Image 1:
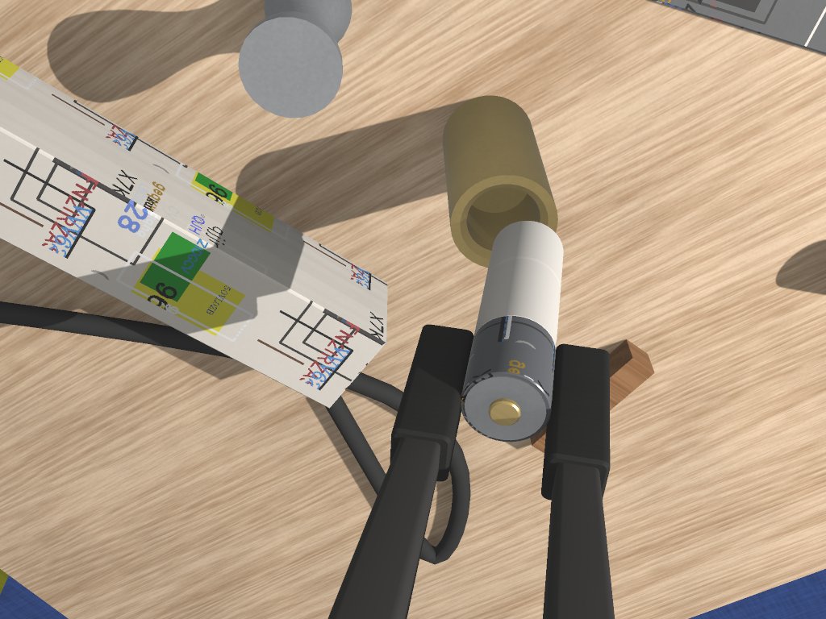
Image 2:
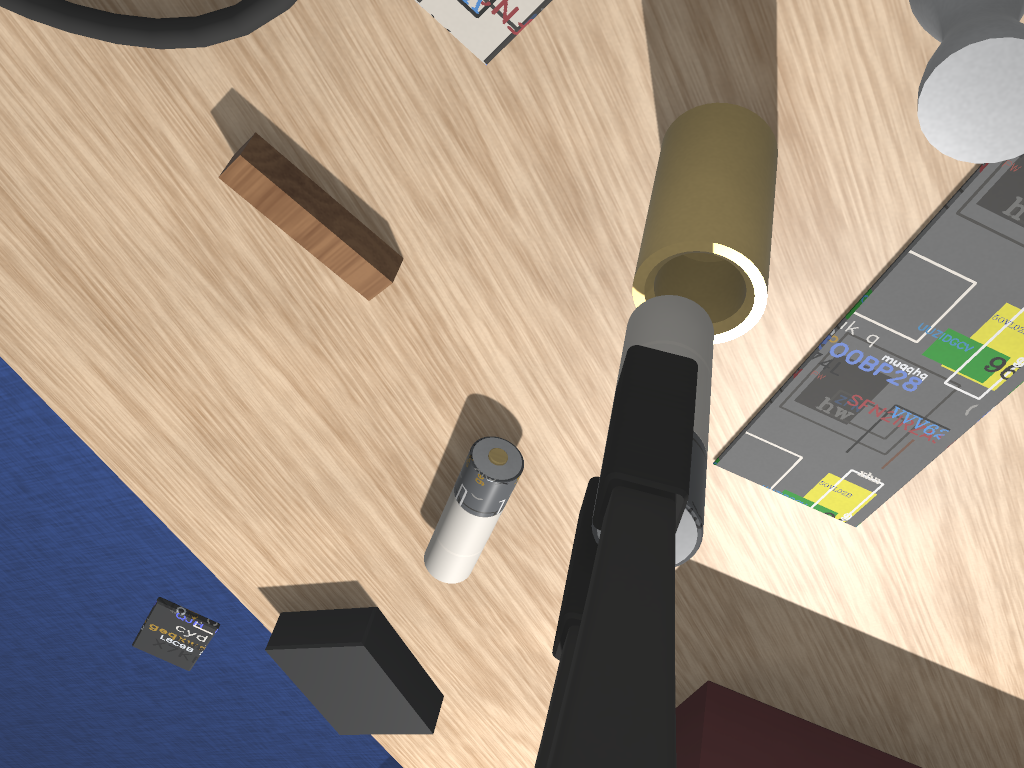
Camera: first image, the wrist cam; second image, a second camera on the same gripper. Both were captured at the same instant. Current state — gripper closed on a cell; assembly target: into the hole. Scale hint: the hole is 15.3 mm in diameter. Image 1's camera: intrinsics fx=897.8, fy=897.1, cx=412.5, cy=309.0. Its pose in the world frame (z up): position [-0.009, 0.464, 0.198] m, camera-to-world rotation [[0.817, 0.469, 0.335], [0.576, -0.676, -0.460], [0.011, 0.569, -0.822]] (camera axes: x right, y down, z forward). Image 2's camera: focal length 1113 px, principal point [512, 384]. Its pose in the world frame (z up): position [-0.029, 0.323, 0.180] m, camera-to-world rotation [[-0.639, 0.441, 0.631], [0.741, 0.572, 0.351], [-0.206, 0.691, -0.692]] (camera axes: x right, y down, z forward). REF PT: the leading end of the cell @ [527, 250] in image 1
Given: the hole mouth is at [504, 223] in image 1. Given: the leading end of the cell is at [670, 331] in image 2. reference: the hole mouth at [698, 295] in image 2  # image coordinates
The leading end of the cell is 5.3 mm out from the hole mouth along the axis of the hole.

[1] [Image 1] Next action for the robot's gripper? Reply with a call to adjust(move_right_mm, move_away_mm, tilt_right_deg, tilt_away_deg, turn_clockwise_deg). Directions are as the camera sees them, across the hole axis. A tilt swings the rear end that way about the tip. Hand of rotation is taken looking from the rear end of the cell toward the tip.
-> adjust(-3.6, -4.3, 10, 3, 0)
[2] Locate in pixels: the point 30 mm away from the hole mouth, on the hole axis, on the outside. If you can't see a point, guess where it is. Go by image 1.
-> [520, 306]
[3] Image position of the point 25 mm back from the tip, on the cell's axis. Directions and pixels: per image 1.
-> [517, 320]
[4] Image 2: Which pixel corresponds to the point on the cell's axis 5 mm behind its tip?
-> [668, 347]
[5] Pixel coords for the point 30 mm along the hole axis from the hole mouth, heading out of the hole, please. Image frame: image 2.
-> [680, 425]
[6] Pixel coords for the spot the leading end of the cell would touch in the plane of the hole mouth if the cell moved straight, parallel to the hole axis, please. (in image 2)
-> [673, 310]
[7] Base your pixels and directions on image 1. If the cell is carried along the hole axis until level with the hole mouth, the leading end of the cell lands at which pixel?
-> [524, 237]
